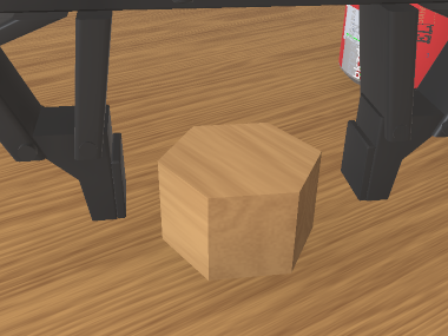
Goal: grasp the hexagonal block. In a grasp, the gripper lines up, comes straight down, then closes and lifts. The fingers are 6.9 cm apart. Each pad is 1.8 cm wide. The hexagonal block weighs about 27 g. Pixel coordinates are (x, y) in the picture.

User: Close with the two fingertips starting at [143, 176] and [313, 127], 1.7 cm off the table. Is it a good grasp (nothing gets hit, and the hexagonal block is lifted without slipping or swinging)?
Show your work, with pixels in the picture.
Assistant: Way in: clear.
The fingers overlap it by 1.2 cm from their tips.
They meet a corner or a slope.
That's too steep for friction to hold.
Answer: No.
